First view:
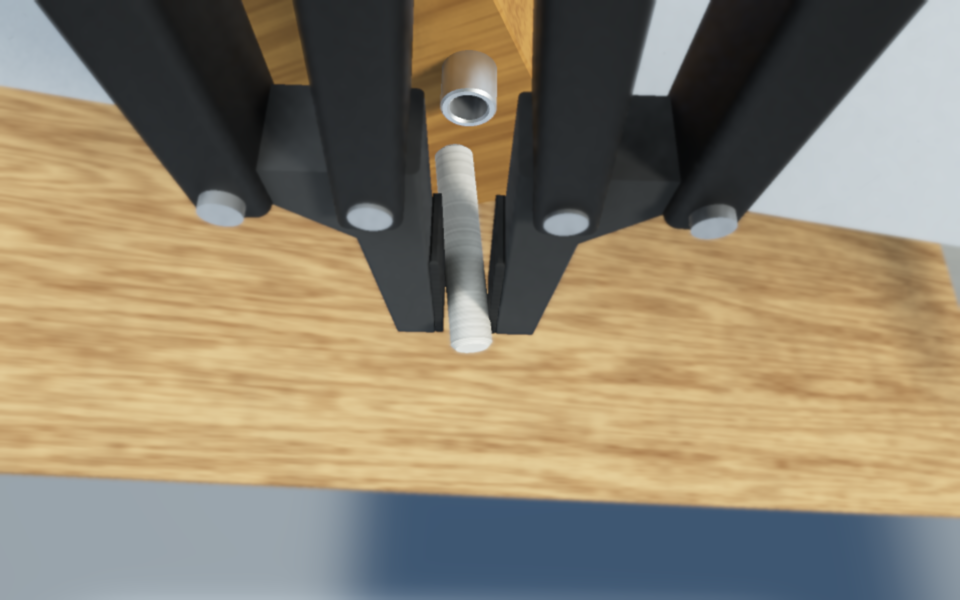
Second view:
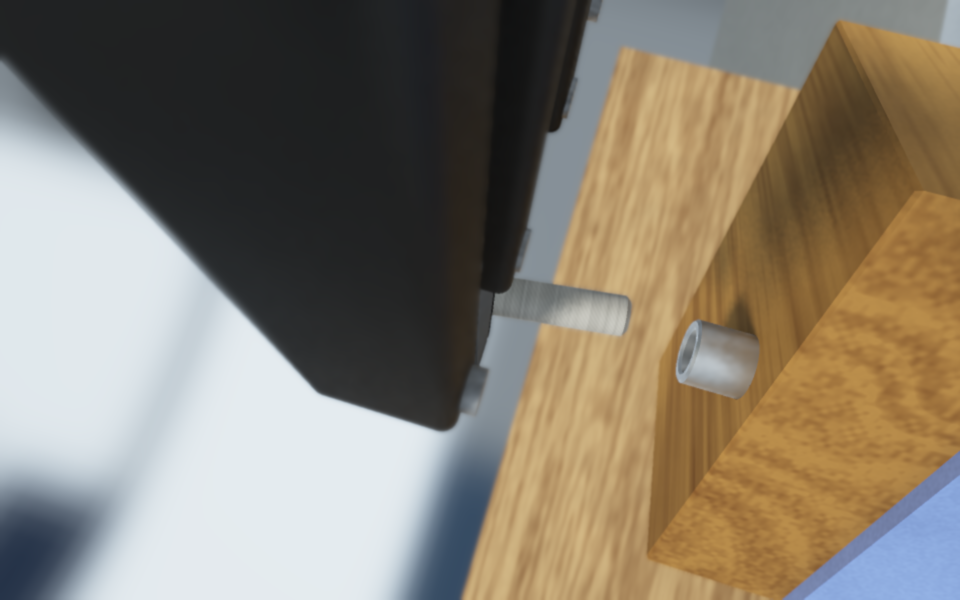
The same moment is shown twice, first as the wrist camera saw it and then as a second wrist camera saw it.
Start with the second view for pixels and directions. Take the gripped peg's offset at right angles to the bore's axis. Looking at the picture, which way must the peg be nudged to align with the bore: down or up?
Down
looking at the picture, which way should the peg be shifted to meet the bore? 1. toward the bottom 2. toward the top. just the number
1
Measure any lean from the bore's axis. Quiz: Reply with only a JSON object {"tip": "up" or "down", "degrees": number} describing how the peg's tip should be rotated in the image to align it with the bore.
{"tip": "down", "degrees": 6.8}
